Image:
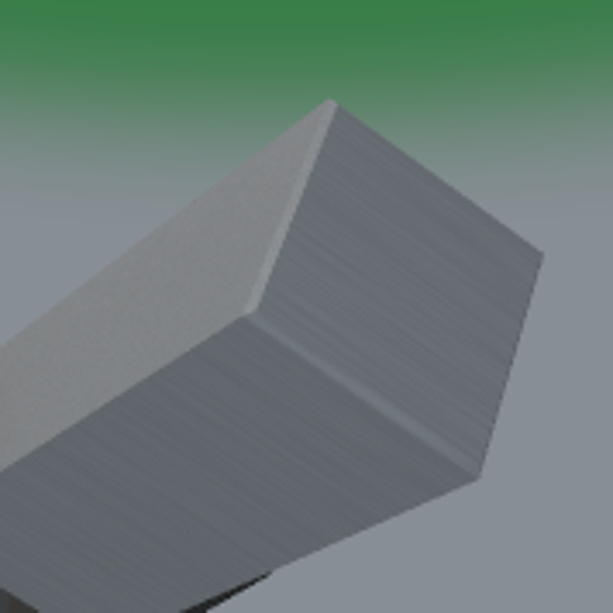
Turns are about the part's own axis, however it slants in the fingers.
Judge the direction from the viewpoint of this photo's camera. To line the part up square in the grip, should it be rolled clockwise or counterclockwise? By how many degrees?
16.9 degrees counterclockwise
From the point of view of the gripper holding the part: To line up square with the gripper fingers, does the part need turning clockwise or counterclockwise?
clockwise
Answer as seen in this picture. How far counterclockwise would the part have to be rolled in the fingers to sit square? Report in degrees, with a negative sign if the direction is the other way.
16.9
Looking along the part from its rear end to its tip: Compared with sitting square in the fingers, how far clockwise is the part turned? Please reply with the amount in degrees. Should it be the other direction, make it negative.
-16.9
